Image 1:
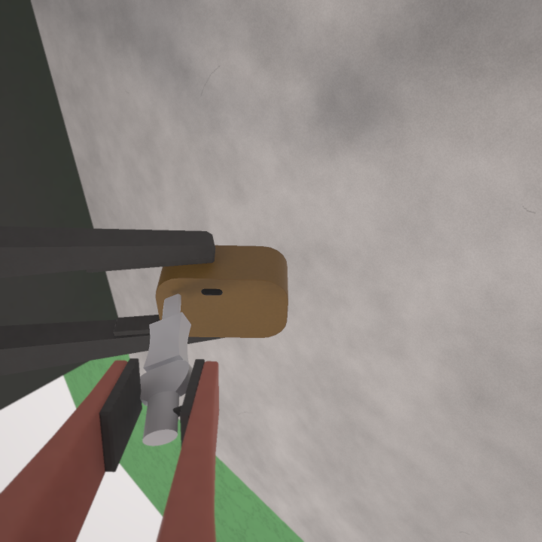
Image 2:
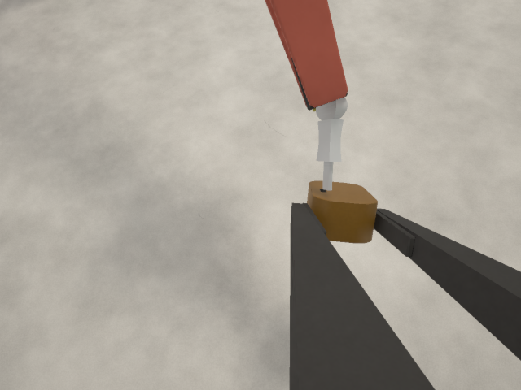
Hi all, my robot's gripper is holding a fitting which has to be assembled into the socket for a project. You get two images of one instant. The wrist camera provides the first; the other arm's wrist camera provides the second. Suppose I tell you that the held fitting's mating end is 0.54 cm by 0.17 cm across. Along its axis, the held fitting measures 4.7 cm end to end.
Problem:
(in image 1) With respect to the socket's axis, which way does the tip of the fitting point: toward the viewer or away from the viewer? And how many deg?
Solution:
5 degrees away

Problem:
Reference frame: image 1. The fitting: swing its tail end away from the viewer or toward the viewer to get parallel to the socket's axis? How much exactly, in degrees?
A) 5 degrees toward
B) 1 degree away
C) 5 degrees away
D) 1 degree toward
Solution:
C

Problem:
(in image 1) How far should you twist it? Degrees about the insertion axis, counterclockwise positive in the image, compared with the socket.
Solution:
-23

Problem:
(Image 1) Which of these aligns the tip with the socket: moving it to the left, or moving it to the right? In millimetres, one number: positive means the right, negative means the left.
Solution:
10.9

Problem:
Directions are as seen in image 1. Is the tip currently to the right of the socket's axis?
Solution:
no

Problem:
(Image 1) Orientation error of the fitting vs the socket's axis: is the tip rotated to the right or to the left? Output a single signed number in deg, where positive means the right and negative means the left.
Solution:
-5

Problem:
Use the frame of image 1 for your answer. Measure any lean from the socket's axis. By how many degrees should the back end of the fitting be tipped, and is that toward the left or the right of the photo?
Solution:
5°, toward the left.

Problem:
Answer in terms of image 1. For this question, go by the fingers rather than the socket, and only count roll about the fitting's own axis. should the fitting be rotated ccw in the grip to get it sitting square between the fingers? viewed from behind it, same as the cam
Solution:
no

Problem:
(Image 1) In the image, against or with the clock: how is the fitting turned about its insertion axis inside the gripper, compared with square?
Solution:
against the clock
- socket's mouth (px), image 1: (211, 292)
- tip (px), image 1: (172, 298)
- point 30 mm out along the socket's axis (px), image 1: (200, 374)
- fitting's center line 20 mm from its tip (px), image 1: (168, 348)
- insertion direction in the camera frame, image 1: [0.01, -0.66, 0.75]
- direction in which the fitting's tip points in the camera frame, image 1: [-0.10, -0.61, 0.79]
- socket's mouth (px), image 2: (323, 190)
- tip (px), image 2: (327, 189)
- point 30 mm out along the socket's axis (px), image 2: (331, 118)
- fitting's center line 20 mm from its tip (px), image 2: (329, 138)
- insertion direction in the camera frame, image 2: [-0.07, 0.97, 0.24]
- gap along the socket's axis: 2.8 mm
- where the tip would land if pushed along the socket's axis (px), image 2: (326, 196)
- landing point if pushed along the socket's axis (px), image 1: (174, 291)

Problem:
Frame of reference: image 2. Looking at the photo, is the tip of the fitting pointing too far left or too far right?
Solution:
It's pointing too far right.

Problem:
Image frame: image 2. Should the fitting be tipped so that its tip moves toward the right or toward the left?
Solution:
Its tip should move toward the left.
